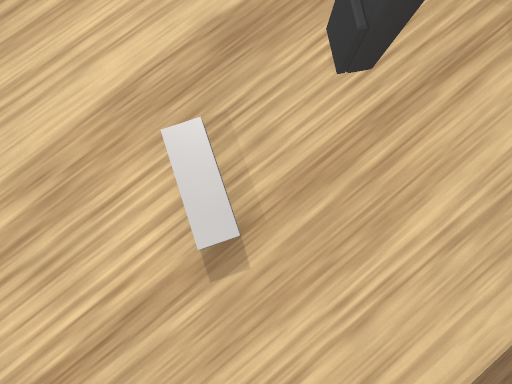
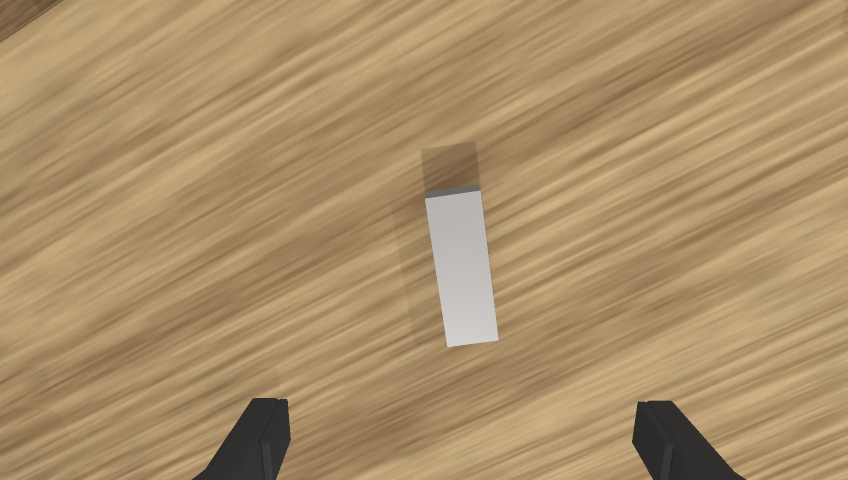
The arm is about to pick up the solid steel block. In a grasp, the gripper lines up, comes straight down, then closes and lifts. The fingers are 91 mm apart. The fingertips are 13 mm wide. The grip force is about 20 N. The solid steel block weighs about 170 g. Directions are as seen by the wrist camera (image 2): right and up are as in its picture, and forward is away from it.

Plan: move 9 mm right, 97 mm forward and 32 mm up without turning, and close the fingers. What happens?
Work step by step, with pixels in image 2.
Open fingertips: (365, 274) and (568, 276)
Their height above the table: 7 mm
Way in: clear.
The fingers overlap it by 6 mm from their tips.
Width at the pads: 25 mm
Once gripped, the pads press on it about 5° from head-on.
Weight: about 170 g
Center of mass: (462, 267), 4 mm horizontally from the middle of where it's gripped
The pads can hold that.
Answer: It's held firmly, and lifts cleanly.

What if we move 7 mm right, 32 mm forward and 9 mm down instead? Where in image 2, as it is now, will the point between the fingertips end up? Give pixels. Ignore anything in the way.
(476, 415)

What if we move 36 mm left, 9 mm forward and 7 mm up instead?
(330, 384)

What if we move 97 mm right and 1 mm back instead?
(830, 421)
